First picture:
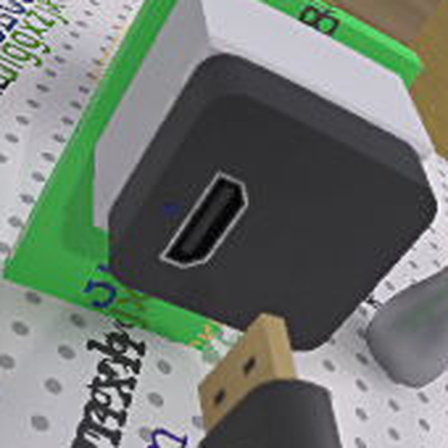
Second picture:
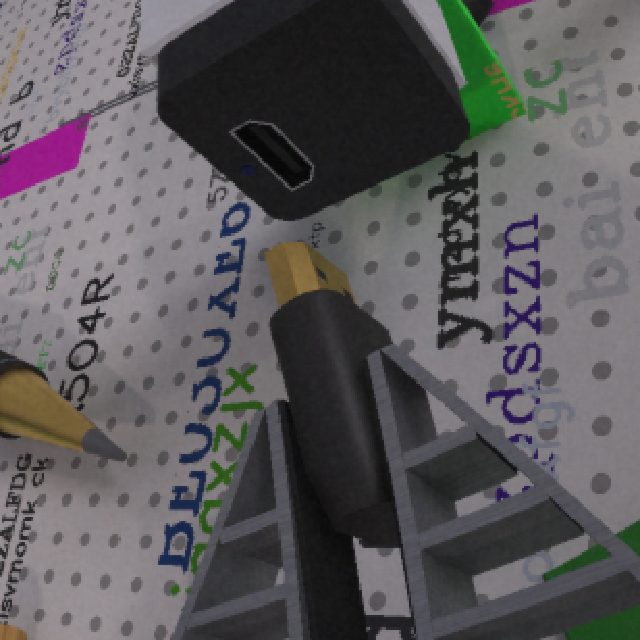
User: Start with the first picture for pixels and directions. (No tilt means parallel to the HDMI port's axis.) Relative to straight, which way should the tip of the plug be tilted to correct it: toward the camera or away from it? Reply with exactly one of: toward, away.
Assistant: away

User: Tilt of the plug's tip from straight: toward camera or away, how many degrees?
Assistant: Toward, 9°

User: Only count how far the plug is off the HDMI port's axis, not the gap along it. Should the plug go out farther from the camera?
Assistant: No

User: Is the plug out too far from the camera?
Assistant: Yes

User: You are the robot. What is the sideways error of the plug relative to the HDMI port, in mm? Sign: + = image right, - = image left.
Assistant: +2.6 mm

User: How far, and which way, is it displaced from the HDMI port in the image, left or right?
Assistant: 2.6 mm right

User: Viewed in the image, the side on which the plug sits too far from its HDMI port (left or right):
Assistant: Right

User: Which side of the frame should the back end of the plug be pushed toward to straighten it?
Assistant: Left

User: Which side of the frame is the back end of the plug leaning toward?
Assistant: Right
